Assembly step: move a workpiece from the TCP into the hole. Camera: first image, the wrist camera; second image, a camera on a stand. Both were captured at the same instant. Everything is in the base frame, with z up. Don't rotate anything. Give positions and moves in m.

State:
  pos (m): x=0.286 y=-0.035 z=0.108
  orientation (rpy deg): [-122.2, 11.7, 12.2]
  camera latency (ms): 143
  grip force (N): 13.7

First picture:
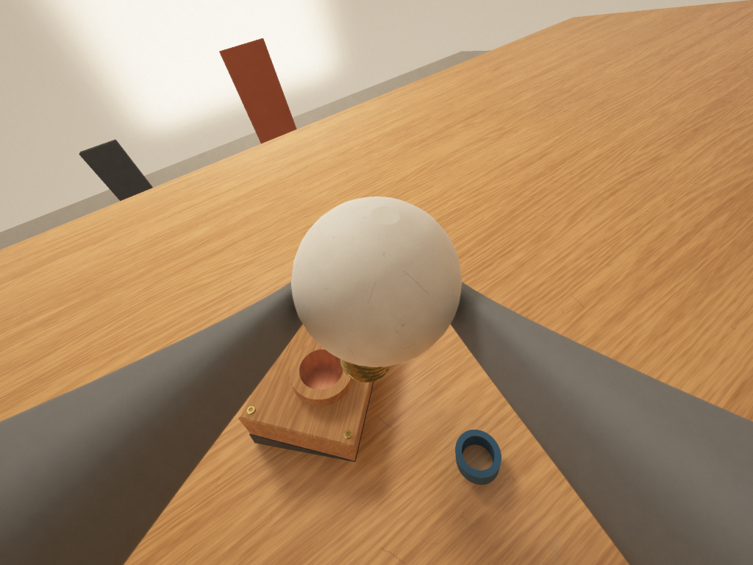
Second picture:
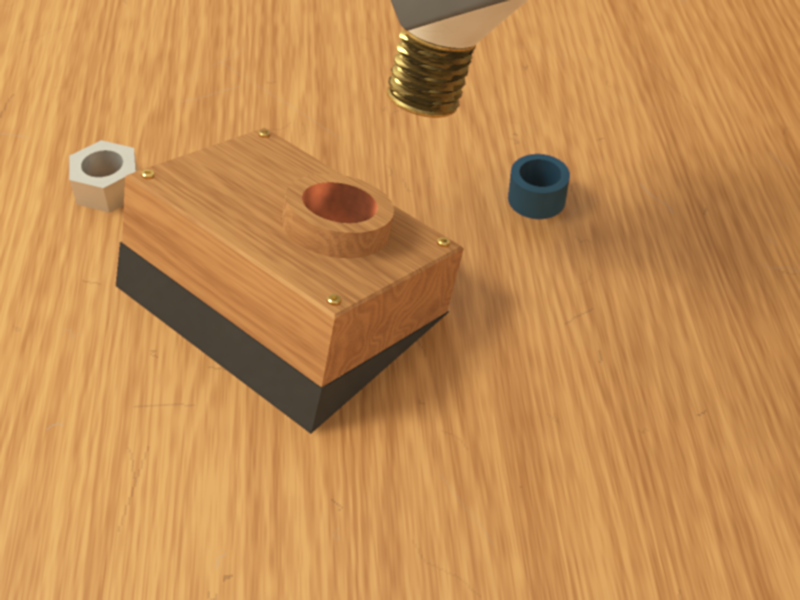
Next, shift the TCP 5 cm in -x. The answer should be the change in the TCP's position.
x=-0.050 y=0.000 z=0.000
